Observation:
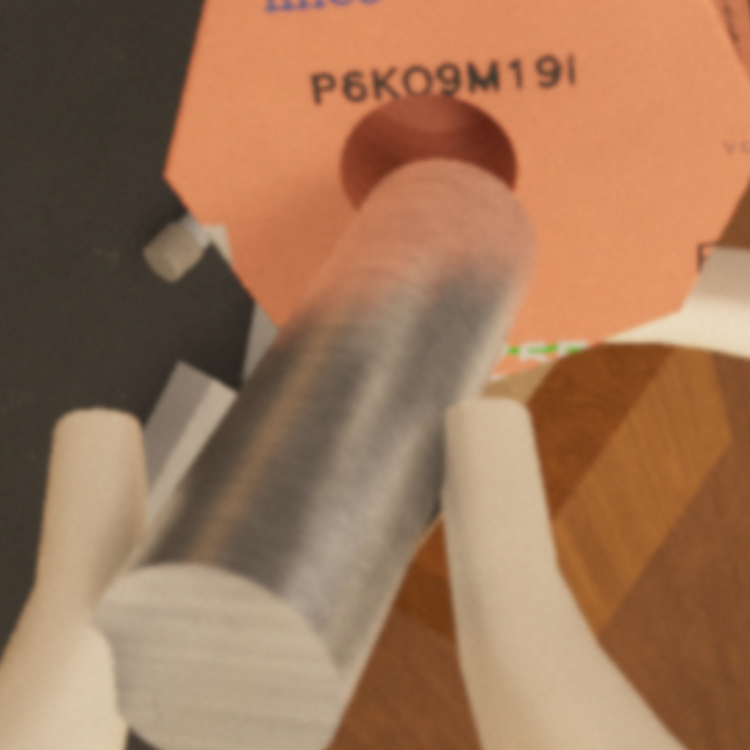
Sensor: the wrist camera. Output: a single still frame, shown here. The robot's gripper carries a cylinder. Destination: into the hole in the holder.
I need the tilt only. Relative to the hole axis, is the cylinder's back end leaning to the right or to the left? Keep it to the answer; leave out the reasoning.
left

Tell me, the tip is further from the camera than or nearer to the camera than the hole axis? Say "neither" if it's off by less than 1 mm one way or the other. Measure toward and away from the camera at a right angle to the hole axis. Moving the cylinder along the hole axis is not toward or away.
nearer

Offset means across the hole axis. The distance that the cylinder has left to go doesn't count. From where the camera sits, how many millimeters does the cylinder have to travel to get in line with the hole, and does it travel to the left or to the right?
2.3 mm, to the left

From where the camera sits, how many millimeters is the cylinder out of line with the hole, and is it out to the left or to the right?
2.3 mm, to the right

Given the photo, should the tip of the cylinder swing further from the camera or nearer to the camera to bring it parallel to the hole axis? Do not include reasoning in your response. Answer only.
nearer

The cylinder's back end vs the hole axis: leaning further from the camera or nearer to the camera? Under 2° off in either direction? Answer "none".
nearer
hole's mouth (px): (428, 171)
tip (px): (446, 246)
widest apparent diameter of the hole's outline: 179 px
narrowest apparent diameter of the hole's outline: 150 px
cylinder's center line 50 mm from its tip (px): (281, 547)
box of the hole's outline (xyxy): [339, 93, 517, 243]
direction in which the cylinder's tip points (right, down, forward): [0.31, -0.52, 0.80]
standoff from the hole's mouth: 0.0161 m
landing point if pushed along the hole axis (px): (451, 153)
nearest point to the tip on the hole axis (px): (421, 264)
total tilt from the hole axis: 15°
